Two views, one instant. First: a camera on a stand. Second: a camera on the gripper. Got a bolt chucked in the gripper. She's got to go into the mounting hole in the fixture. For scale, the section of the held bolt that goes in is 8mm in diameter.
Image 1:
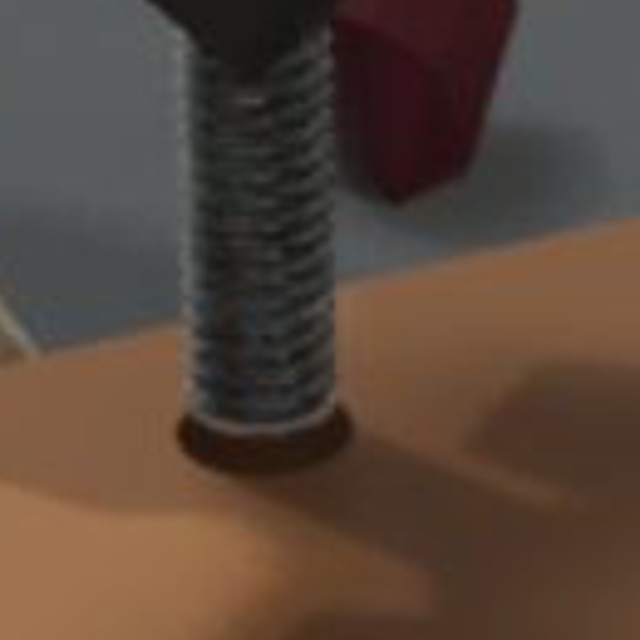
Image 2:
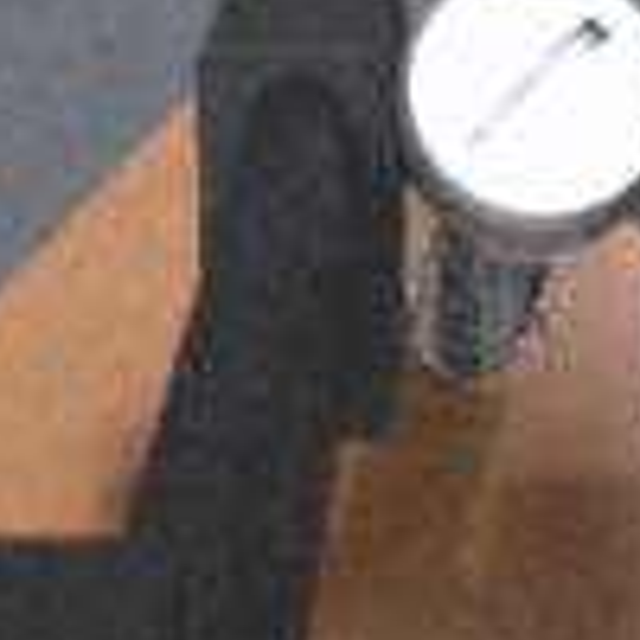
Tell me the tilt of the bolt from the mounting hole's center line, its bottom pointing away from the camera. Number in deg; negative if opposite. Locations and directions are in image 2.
1
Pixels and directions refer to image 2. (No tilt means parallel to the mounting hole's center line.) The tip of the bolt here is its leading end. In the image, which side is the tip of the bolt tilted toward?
Left
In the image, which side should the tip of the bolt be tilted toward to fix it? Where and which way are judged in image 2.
Right
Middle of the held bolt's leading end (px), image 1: [260, 405]
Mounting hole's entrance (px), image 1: [264, 430]
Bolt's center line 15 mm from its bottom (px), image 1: [254, 128]
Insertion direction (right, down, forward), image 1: [0.09, 0.96, 0.28]
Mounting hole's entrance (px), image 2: [478, 329]
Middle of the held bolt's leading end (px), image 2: [467, 324]
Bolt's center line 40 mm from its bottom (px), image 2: [528, 129]
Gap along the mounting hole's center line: 0.0018 m
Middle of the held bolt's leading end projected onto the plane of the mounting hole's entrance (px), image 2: [467, 332]
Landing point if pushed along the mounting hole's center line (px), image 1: [262, 437]
